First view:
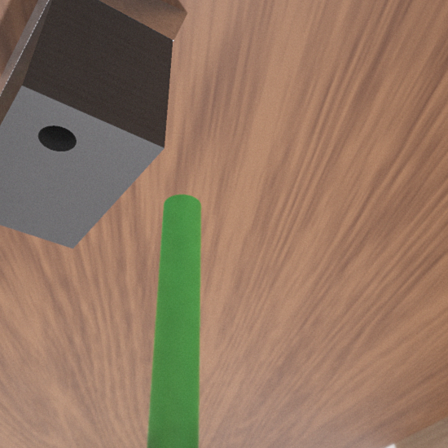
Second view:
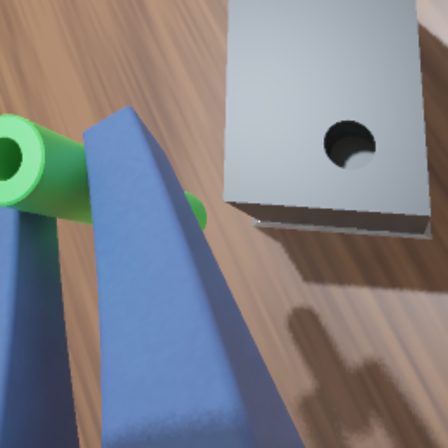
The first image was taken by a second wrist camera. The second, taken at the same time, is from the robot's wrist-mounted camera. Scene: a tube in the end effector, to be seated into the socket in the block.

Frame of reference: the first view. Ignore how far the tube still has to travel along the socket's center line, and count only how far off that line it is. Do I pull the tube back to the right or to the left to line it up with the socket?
left
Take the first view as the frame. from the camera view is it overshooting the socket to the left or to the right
to the right
